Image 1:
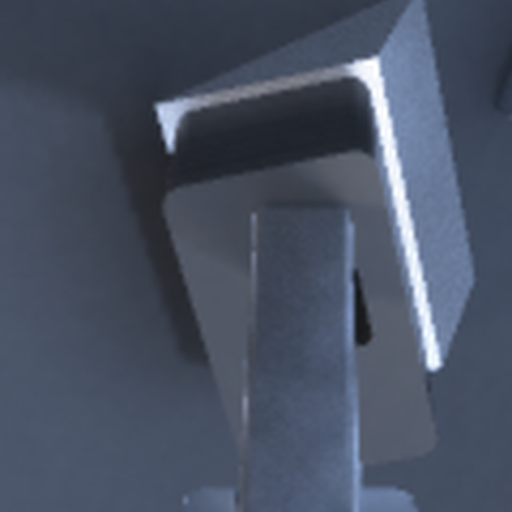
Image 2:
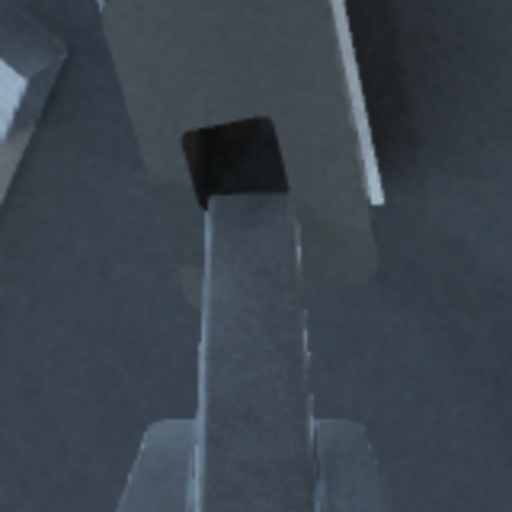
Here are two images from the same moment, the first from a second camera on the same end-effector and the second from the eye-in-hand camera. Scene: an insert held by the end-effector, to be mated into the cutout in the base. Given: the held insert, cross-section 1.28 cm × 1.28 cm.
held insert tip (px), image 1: (302, 246)
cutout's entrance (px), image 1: (319, 313)
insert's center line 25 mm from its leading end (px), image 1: (301, 357)
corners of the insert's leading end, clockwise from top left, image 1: (254, 205), (350, 206), (348, 285), (256, 285)
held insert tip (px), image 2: (252, 234)
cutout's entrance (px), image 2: (235, 164)
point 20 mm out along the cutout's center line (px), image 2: (233, 237)
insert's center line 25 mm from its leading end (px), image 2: (253, 321)
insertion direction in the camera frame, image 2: [0.00, -0.56, 0.83]
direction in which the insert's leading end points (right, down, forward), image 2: [-0.01, -0.51, 0.86]
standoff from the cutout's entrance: 0.6 mm
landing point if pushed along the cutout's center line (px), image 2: (252, 232)
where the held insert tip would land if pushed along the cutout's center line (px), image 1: (302, 244)

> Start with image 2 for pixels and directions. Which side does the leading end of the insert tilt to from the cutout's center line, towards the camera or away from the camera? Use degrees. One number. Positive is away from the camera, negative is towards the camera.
4

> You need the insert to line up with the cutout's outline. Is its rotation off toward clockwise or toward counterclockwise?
It's off toward clockwise.

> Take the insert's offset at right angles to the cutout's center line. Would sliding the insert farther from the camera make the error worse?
Yes

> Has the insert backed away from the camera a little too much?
Yes

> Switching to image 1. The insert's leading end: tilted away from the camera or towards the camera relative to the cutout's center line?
towards
